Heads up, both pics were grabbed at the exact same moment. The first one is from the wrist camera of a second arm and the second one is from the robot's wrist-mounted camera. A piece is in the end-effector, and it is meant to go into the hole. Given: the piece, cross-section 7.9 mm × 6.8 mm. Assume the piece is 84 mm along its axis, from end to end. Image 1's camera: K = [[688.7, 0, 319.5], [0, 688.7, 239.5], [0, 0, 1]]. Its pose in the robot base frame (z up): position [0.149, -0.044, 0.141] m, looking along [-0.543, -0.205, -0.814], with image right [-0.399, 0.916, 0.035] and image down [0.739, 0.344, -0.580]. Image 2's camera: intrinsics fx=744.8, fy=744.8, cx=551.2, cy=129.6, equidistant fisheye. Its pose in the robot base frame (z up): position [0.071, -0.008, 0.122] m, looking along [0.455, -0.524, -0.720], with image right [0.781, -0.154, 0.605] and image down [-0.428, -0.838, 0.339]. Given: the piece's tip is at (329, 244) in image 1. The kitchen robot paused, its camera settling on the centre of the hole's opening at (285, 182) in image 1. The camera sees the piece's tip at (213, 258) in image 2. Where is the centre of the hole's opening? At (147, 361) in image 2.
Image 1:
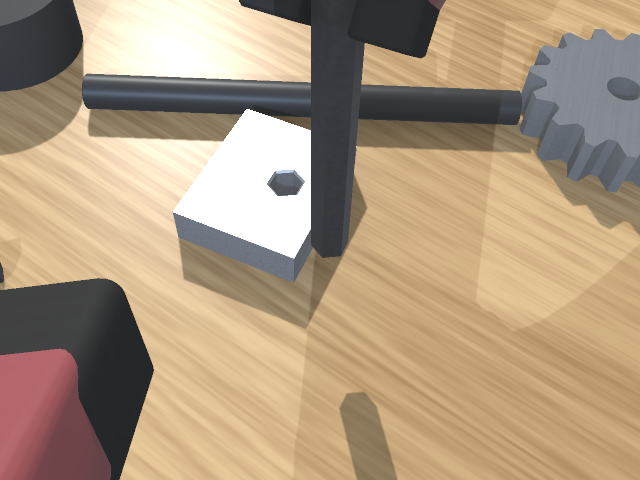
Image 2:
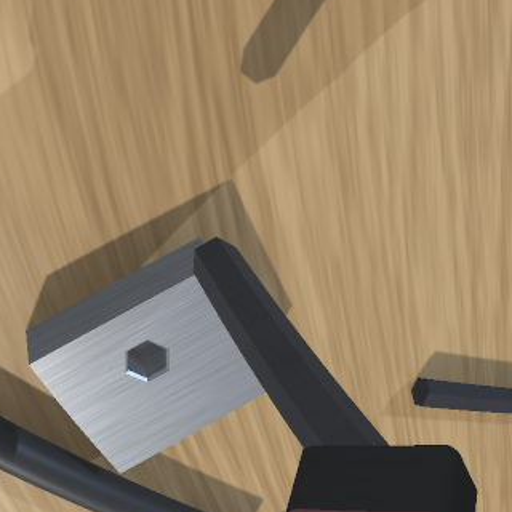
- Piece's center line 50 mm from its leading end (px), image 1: (337, 66)
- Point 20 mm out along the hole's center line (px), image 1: (285, 124)
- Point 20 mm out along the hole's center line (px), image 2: (173, 434)
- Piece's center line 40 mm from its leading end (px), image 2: (322, 416)
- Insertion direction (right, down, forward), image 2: [-0.61, -0.34, 0.72]
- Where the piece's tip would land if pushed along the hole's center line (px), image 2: (197, 224)
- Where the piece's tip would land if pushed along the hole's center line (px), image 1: (327, 274)

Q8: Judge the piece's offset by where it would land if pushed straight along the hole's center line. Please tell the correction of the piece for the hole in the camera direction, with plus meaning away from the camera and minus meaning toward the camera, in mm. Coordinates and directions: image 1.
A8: +26 mm

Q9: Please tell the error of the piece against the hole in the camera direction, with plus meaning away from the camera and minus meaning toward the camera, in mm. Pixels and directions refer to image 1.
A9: -26 mm

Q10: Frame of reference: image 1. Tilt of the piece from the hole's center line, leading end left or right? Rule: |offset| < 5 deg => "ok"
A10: ok

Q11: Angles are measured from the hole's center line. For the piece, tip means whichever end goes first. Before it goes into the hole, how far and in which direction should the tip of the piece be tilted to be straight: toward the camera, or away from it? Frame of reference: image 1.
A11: 2.7° toward the camera

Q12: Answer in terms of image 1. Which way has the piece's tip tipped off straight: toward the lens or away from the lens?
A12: Away from the lens, by 2.7°.

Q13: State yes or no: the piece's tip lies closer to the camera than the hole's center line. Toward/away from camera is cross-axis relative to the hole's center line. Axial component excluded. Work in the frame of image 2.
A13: Yes

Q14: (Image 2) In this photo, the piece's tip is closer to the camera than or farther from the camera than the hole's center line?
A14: Closer

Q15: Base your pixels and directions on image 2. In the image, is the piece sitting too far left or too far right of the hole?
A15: Right
